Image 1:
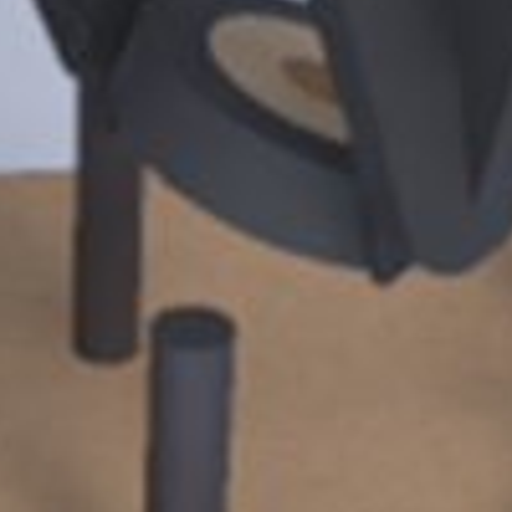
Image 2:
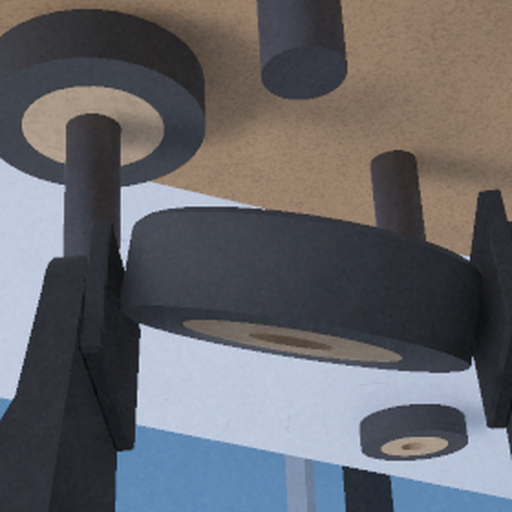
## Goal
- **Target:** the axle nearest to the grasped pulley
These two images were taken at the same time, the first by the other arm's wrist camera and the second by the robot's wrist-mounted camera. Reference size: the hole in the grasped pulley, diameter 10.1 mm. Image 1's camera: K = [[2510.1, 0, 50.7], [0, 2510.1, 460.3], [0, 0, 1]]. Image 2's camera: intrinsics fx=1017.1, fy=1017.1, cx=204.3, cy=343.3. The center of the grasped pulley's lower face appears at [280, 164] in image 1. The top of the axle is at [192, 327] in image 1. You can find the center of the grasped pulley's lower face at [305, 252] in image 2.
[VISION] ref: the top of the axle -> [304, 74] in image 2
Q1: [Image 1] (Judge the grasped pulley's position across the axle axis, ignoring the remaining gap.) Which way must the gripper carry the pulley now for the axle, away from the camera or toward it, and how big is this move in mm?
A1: Toward the camera, 6.8 mm.
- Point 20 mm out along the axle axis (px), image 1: [199, 166]
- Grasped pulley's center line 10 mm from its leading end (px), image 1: [318, 86]
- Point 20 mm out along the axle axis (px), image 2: [316, 229]
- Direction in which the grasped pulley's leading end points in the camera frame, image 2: [0.17, -0.98, 0.09]
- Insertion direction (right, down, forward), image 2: [-0.03, -0.92, 0.38]
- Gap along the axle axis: 17.0 mm
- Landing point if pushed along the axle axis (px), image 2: [296, 129]
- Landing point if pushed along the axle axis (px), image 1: [272, 298]
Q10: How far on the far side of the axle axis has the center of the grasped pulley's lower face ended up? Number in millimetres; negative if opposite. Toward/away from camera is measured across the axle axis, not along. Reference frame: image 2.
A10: 10.9
